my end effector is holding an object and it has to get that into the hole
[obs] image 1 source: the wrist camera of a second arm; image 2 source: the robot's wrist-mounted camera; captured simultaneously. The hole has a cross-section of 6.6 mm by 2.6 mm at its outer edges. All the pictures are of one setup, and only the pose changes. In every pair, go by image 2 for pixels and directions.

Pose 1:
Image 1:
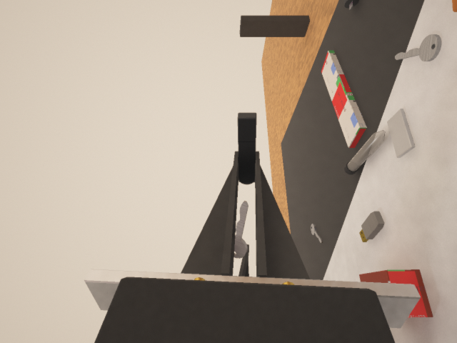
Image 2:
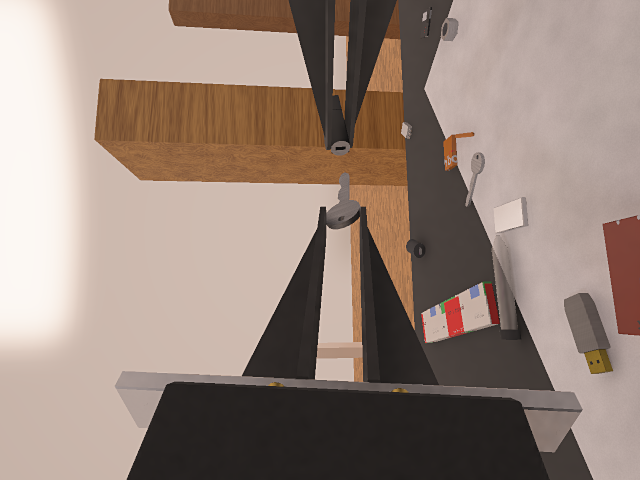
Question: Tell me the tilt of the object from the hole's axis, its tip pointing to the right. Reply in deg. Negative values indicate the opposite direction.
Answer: 6
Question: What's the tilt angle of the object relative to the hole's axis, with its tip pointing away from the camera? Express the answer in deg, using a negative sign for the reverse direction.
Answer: 19

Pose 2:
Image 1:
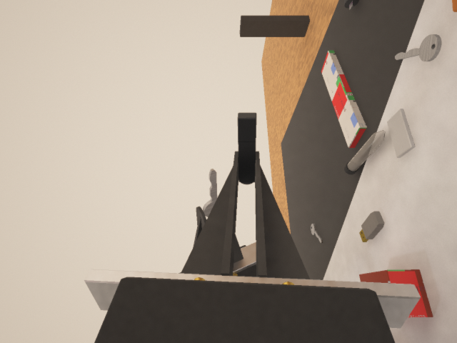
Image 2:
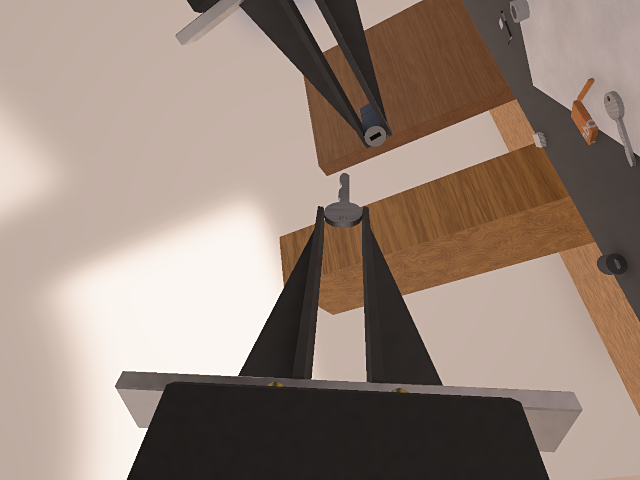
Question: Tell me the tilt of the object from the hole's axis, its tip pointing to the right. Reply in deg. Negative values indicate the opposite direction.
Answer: 2
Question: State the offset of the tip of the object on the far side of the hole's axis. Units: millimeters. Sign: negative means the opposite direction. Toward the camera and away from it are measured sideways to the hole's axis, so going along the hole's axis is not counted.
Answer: 20.5
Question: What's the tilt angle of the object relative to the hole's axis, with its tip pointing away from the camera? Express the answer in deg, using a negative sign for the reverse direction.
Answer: -2

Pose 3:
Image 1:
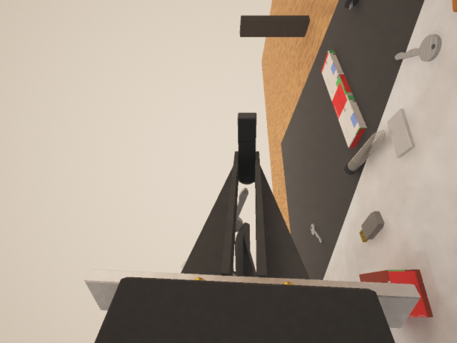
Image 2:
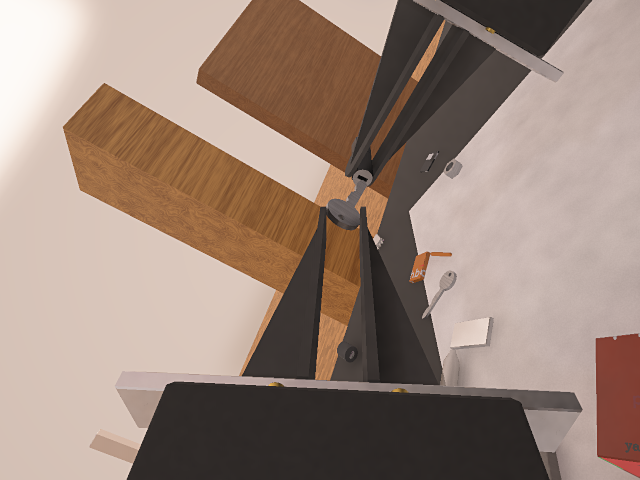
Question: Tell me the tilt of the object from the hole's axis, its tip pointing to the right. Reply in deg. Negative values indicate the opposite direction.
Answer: 14
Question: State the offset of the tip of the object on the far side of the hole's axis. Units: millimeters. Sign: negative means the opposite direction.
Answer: -1.9
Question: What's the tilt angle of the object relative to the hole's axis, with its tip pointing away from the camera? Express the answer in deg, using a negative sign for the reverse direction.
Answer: 7

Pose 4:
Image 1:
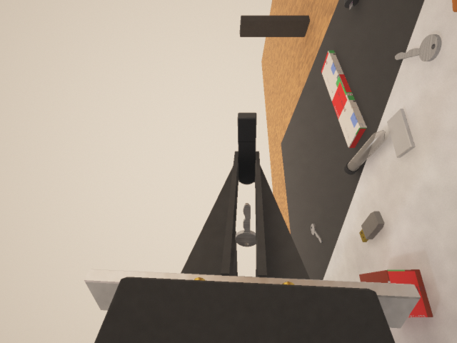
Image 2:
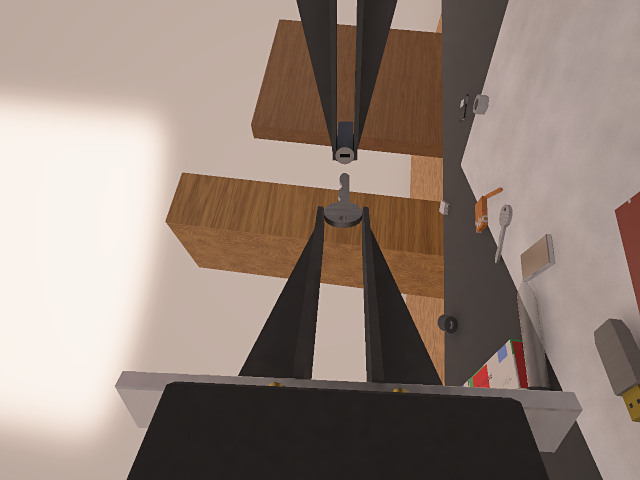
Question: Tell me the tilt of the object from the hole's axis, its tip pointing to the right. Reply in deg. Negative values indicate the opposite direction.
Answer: 0
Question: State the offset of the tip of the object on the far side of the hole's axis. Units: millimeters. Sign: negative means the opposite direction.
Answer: 0.0
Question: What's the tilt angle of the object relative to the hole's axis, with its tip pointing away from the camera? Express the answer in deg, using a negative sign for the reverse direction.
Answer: 0

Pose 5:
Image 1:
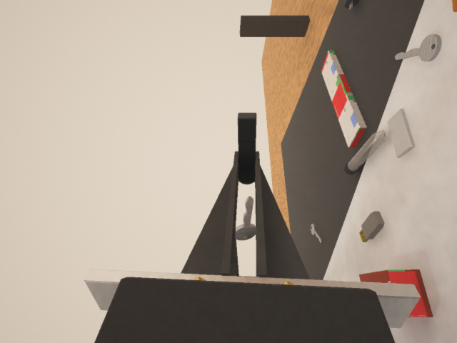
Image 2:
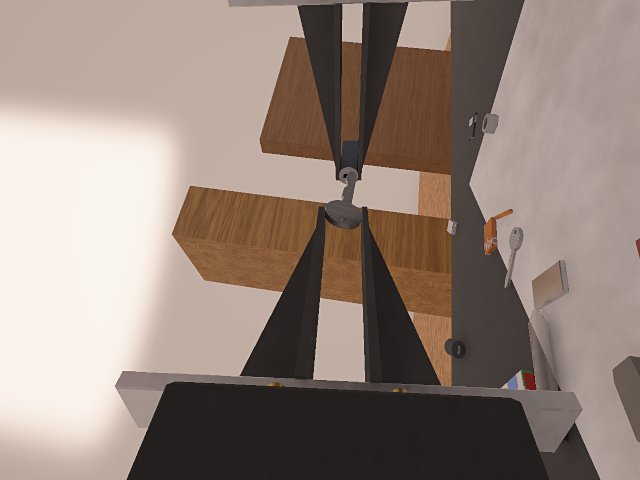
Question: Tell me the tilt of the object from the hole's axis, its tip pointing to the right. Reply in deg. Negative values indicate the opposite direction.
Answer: 5
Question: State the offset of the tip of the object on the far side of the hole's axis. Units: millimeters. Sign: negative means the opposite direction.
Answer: -7.5
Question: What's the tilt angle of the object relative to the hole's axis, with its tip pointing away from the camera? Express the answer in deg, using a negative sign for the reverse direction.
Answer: -4
